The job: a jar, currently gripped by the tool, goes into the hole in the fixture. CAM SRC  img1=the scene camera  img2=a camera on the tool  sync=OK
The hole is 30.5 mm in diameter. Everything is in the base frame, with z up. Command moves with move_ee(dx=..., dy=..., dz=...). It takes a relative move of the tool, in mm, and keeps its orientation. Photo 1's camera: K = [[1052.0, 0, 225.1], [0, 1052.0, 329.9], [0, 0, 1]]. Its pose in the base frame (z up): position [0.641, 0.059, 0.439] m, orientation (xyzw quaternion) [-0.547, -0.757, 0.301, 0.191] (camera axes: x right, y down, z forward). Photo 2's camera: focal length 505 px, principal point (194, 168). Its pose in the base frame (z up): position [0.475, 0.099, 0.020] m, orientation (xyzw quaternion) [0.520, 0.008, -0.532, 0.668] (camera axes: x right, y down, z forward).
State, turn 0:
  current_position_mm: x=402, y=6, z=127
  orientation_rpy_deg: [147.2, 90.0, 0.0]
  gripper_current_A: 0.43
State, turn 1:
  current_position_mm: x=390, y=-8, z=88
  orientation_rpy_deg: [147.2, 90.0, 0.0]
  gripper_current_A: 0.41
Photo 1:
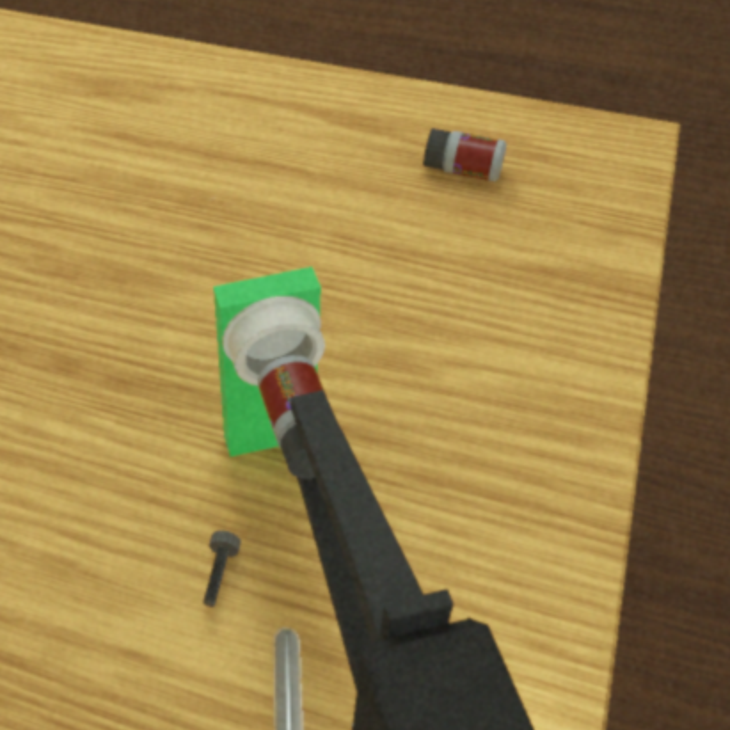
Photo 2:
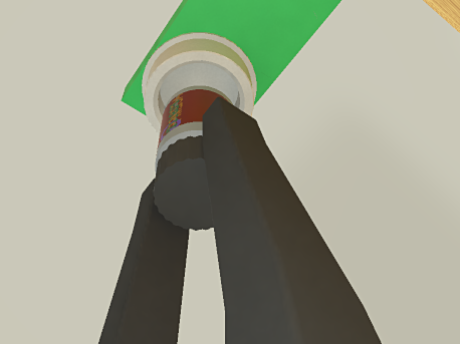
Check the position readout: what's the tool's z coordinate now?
88 mm
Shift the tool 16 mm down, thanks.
move_ee(dx=0, dy=0, dz=-16)
